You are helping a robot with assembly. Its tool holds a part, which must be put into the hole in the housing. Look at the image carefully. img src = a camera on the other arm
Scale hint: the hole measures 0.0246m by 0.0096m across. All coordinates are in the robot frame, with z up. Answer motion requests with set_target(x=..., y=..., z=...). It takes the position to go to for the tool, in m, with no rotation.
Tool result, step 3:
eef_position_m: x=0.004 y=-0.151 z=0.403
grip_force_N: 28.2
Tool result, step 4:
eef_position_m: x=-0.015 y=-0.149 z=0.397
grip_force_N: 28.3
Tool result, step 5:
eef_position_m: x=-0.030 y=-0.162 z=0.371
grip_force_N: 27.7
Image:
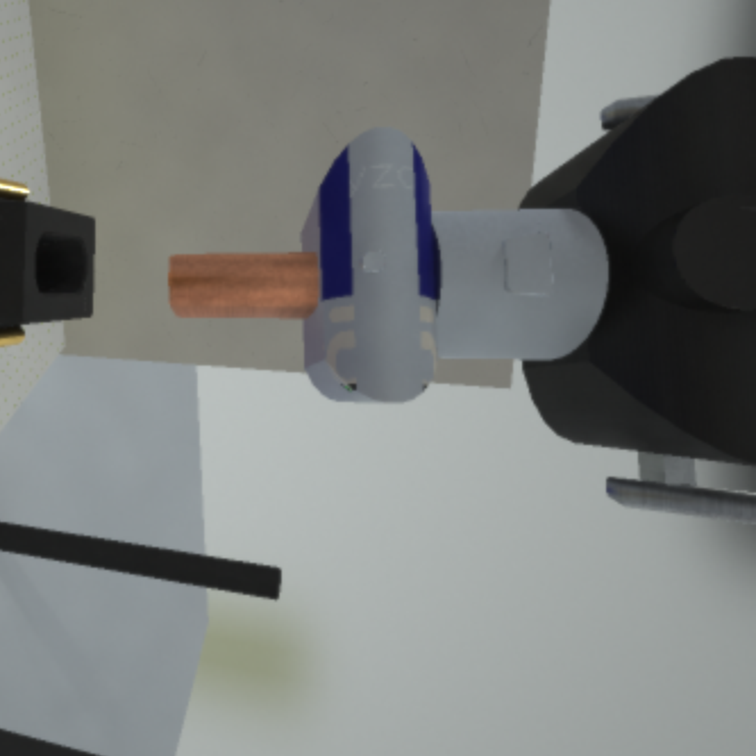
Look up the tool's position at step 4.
x=-0.015 y=-0.149 z=0.397

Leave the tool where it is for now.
set_target(x=-0.030, y=-0.162, z=0.371)

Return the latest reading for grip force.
27.7 N
